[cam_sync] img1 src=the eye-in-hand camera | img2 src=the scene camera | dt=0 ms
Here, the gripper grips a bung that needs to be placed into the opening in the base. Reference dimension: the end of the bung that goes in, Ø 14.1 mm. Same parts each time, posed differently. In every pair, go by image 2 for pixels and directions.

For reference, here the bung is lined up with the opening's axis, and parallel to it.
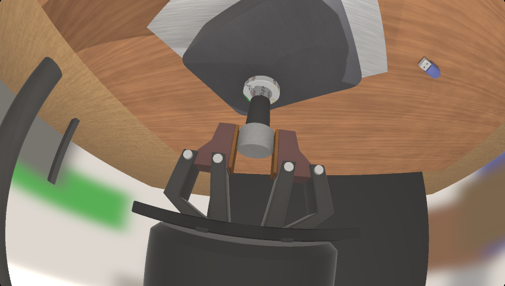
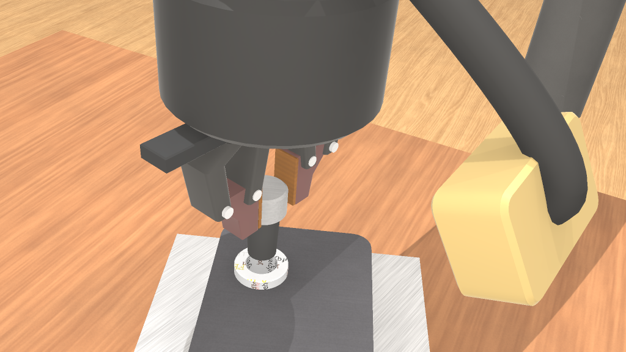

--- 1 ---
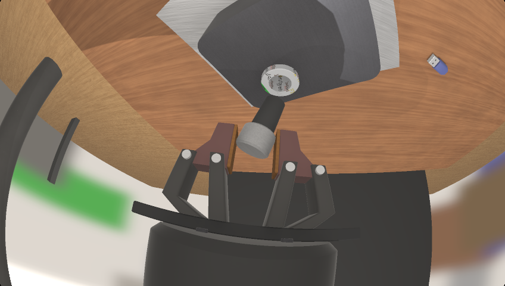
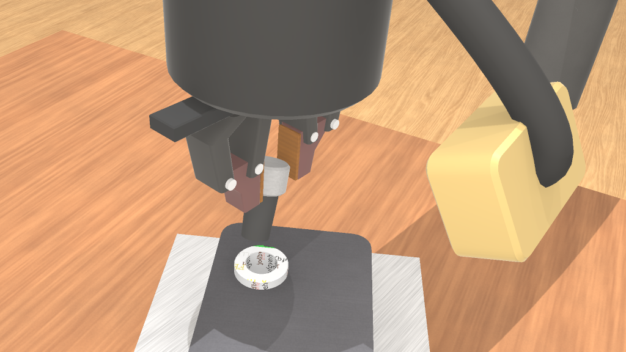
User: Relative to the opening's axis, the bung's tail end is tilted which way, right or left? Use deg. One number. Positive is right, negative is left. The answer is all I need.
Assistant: 7.3

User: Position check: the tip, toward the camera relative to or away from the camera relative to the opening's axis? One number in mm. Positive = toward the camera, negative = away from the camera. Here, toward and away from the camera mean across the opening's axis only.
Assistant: -5.5
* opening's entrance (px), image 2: (261,262)

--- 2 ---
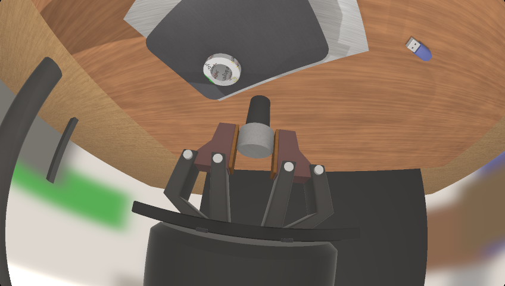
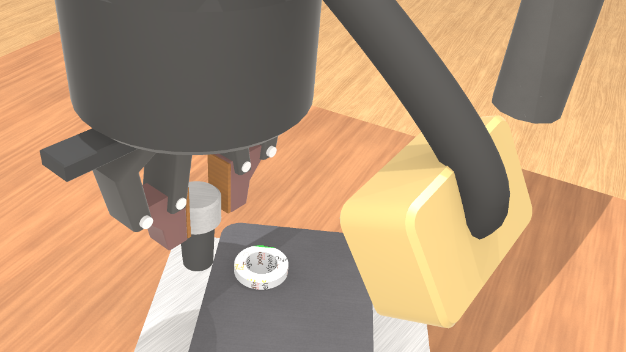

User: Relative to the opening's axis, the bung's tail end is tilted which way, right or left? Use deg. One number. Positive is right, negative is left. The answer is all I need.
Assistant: 0.0

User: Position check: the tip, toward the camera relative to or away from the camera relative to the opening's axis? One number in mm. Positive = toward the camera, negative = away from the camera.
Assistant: 10.6
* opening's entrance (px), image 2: (261,262)

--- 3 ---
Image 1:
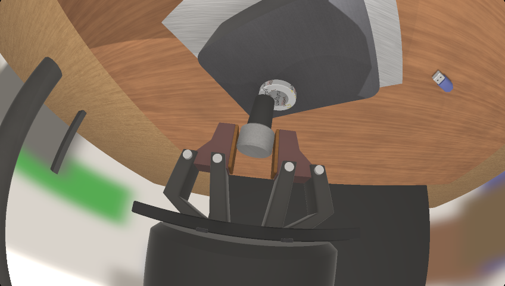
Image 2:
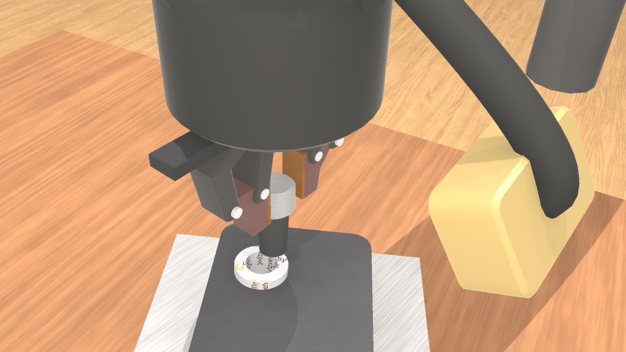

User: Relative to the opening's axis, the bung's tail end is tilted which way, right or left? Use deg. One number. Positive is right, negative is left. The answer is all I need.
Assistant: -2.8

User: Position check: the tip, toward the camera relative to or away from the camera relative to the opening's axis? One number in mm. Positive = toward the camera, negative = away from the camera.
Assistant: -5.7
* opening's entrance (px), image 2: (261,262)

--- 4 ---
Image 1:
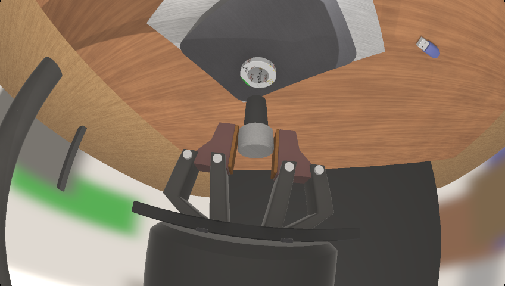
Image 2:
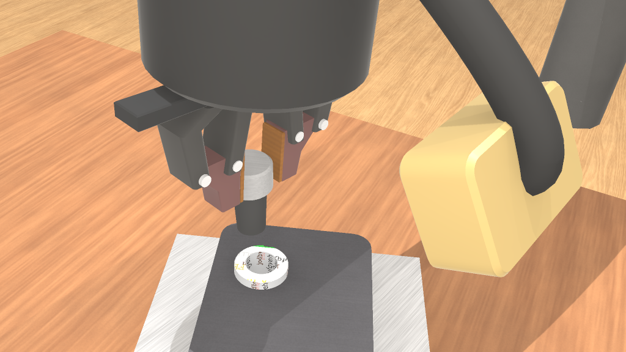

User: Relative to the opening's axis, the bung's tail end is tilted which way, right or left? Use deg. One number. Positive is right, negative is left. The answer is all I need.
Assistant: -2.9

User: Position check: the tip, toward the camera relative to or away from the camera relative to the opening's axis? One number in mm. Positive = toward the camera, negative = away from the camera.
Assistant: -4.3
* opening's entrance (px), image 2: (261,262)
